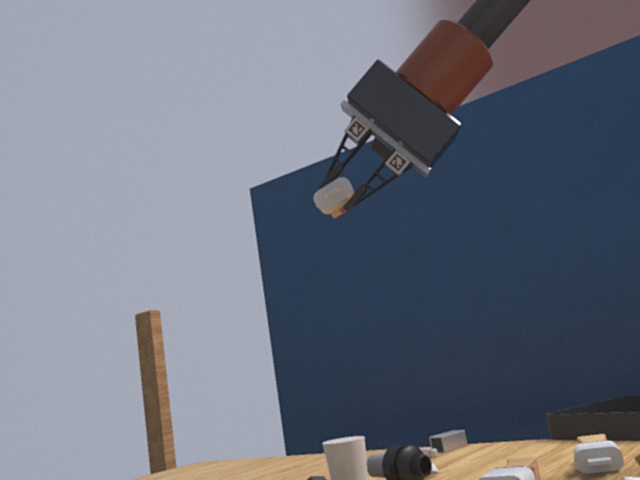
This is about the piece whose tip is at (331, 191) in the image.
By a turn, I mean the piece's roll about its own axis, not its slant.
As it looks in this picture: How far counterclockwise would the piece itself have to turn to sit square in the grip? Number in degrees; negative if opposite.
+18
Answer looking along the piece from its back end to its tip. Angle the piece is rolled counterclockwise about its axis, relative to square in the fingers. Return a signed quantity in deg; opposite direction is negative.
+18
